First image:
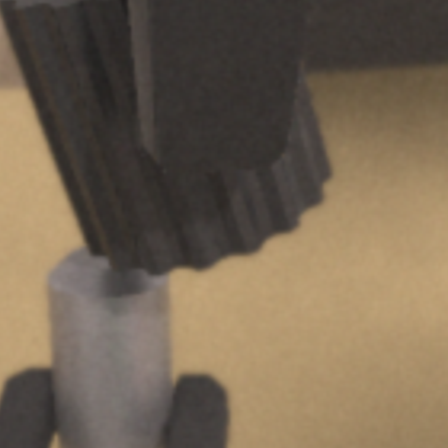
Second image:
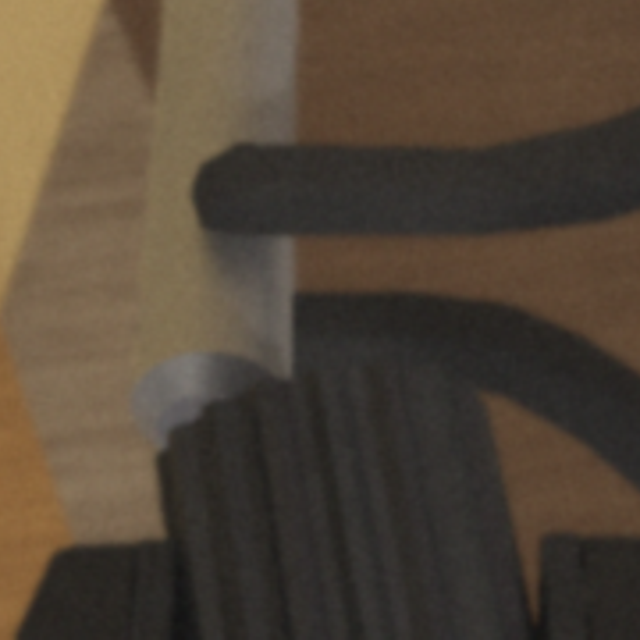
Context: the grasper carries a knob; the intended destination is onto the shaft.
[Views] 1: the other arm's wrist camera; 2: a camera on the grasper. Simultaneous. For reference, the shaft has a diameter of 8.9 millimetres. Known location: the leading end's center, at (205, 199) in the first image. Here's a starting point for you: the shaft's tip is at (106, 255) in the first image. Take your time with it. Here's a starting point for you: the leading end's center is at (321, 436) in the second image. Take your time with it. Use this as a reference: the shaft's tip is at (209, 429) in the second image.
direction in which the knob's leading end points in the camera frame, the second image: [-0.18, -0.76, 0.62]
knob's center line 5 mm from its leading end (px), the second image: (338, 530)
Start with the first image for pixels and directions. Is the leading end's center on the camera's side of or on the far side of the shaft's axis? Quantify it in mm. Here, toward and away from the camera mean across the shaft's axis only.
5 mm to the camera's side
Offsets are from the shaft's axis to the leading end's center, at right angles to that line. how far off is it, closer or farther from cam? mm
closer, 5 mm
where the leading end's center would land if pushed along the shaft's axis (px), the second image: (321, 353)
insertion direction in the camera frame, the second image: [-0.01, -0.54, 0.84]
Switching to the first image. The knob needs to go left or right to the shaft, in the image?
Left
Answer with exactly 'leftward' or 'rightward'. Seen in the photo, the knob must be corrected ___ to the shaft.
leftward
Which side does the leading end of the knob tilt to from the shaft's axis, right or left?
right
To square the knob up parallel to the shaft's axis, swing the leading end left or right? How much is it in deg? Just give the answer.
15.7° left
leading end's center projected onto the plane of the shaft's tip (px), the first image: (207, 276)
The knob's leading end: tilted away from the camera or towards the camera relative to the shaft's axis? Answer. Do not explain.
away
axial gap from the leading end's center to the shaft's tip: 6 mm
